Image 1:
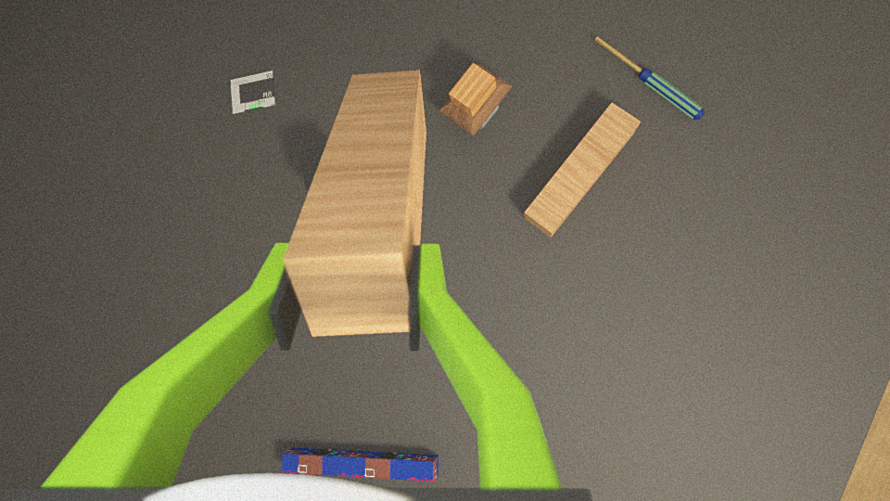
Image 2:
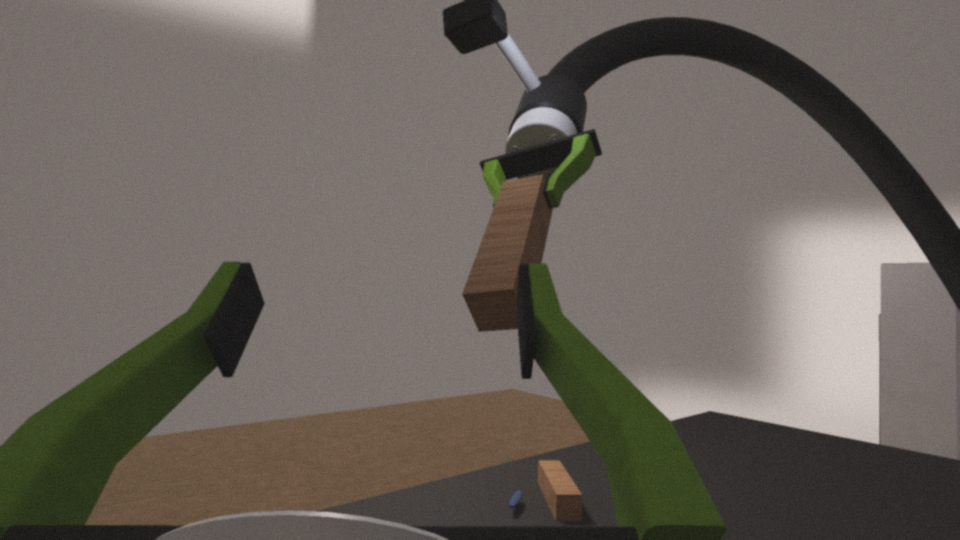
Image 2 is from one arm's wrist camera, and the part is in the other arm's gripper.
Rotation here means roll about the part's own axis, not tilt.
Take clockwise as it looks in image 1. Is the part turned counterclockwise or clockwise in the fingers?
counterclockwise
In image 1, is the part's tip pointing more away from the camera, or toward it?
away
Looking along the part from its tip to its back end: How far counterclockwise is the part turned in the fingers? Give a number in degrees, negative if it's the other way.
-5
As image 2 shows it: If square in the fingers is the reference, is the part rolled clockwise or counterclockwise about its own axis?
clockwise
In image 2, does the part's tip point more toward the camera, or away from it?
toward
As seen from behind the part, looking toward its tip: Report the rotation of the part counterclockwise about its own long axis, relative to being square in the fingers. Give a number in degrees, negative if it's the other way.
5
